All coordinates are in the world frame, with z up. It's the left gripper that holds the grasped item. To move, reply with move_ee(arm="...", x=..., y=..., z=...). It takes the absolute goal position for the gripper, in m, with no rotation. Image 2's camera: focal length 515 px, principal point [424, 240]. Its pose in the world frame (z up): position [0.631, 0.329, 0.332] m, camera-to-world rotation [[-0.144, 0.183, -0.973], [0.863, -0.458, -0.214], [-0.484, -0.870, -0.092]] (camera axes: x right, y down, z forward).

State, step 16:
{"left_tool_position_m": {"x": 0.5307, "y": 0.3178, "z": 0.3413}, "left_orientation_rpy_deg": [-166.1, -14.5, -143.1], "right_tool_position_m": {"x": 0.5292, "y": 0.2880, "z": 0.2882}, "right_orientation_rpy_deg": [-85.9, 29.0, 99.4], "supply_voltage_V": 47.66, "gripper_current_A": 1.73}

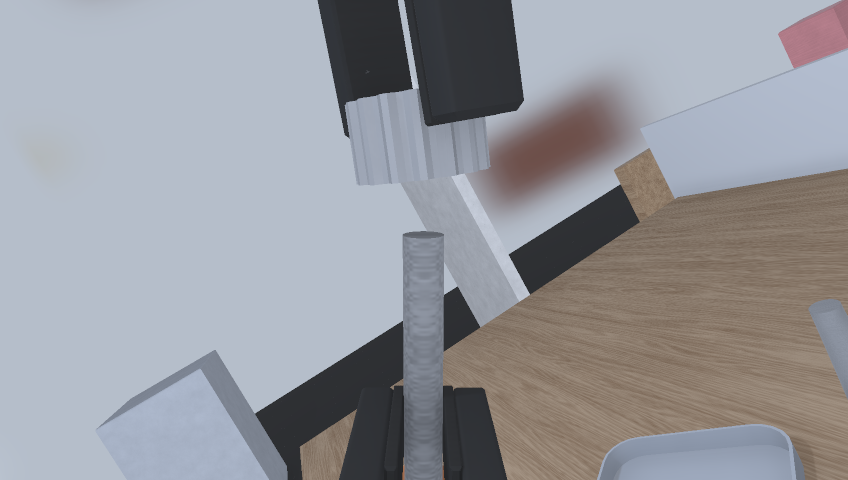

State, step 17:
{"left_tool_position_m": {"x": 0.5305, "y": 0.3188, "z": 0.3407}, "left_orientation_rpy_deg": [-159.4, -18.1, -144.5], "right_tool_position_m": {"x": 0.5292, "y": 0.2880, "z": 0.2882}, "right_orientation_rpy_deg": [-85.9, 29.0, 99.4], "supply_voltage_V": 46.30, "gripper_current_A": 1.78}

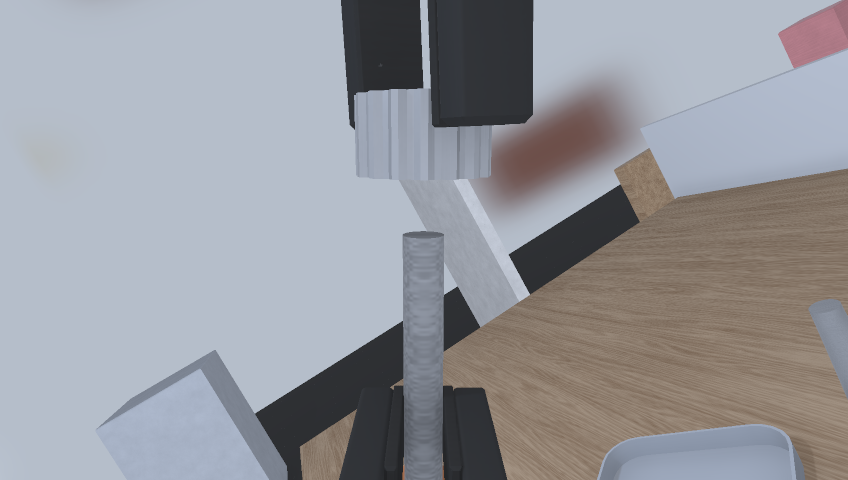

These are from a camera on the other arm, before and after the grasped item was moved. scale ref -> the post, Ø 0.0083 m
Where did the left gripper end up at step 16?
{"x": 0.5307, "y": 0.3178, "z": 0.3413}
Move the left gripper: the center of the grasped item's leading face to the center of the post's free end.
move_ee(arm="left", x=0.5305, y=0.3131, z=0.3305)
